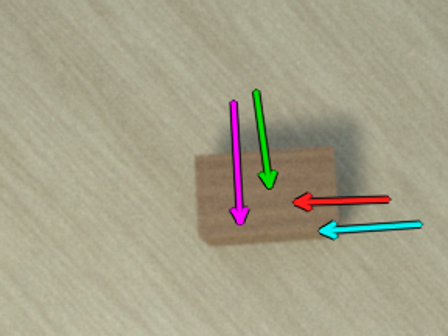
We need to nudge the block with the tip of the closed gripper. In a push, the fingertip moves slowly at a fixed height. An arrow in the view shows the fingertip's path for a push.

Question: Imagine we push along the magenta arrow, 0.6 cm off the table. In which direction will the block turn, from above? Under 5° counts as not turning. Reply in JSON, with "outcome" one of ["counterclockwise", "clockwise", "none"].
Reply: {"outcome": "counterclockwise"}
